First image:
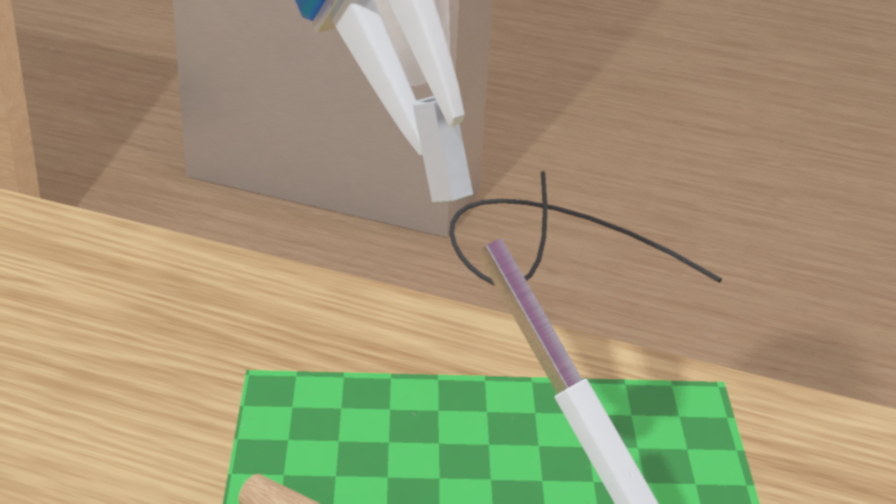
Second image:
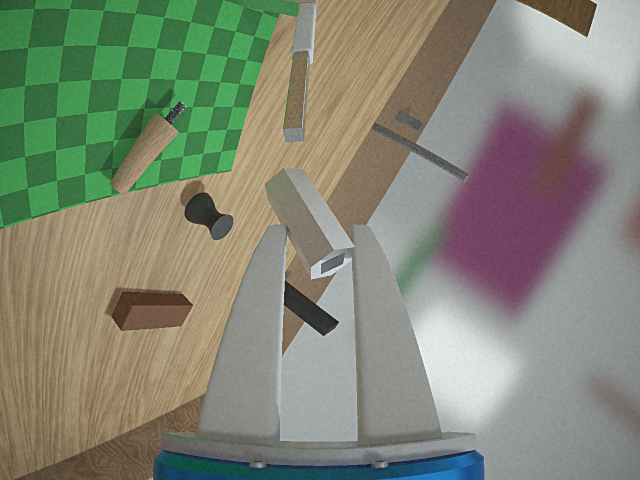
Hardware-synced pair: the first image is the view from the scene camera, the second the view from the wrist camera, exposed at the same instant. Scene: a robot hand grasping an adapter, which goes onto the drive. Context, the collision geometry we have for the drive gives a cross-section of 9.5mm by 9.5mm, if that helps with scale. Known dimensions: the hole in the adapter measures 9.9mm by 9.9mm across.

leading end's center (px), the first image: (452, 196)
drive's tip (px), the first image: (489, 245)
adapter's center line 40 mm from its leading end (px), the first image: (434, 108)
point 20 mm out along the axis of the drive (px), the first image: (466, 206)
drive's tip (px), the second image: (293, 135)
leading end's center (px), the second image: (285, 184)
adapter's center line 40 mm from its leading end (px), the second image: (328, 255)
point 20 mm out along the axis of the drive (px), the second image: (290, 167)
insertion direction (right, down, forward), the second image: [0.02, -0.91, 0.42]
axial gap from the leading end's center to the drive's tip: 27.4 mm
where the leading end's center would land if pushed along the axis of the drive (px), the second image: (289, 138)
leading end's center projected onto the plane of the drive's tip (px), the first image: (482, 249)

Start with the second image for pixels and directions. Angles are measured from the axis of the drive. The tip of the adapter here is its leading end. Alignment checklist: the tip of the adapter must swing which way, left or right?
right

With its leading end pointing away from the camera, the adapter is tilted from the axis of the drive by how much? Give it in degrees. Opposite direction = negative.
+9

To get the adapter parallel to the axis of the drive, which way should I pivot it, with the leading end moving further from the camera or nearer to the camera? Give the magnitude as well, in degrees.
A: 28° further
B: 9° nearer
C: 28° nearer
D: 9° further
B

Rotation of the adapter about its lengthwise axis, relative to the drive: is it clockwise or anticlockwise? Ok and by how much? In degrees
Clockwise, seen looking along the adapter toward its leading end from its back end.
clockwise, 6°

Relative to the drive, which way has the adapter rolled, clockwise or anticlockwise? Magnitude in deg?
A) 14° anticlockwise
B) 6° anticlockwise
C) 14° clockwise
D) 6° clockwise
D

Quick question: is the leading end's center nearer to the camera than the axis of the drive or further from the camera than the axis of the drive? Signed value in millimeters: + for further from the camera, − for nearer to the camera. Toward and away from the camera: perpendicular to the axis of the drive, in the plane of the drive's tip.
+2.9

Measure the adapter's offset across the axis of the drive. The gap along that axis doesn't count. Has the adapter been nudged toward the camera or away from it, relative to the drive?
Away from it

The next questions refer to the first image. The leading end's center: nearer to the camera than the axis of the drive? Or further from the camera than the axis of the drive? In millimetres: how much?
further, 0.6 mm

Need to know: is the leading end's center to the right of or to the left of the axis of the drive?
left

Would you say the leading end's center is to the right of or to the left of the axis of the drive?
left
